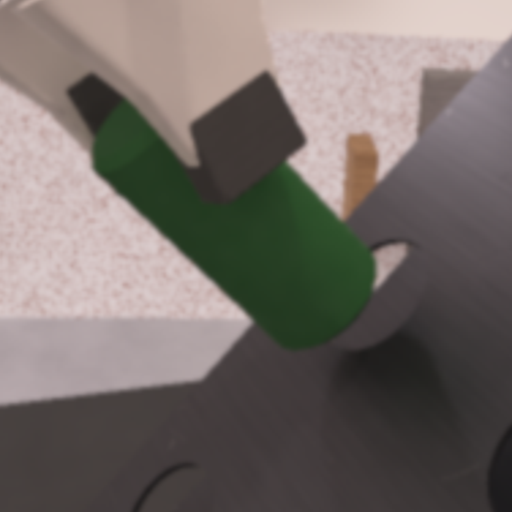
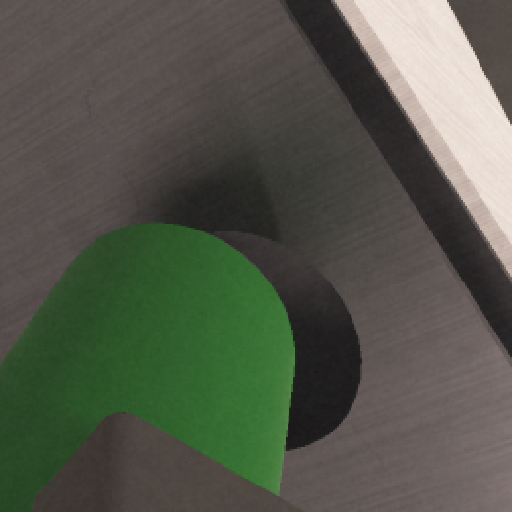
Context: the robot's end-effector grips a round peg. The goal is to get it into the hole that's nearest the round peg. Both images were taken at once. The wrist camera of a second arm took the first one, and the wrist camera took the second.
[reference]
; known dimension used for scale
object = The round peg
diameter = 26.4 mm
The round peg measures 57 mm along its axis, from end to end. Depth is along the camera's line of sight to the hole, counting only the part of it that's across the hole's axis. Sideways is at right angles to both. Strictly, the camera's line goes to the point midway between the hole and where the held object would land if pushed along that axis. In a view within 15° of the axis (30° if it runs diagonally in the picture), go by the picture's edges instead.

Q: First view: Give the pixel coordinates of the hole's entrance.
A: (373, 293)
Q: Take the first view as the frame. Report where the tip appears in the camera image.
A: (329, 303)
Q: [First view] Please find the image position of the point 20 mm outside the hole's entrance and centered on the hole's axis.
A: (314, 239)
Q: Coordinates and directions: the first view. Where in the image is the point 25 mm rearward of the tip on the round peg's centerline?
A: (250, 223)
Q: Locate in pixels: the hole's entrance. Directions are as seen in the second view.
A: (243, 342)
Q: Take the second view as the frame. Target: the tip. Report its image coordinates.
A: (173, 330)
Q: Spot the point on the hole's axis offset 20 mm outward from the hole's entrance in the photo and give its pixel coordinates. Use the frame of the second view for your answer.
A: (187, 465)
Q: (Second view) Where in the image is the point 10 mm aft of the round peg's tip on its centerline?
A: (149, 391)
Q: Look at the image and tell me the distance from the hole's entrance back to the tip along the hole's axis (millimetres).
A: 8
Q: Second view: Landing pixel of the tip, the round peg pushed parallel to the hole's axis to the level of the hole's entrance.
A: (197, 291)
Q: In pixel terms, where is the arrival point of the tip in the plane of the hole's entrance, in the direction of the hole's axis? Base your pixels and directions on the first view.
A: (353, 323)
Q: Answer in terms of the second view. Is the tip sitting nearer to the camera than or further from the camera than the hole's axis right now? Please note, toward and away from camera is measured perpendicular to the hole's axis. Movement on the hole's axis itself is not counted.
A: nearer
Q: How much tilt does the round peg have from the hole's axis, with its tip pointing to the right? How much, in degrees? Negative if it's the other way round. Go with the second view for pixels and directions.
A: -6
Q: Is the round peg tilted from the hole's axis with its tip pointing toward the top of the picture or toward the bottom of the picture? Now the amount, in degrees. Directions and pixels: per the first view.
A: 4 degrees down
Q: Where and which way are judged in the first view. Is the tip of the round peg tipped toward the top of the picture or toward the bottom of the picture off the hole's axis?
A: down
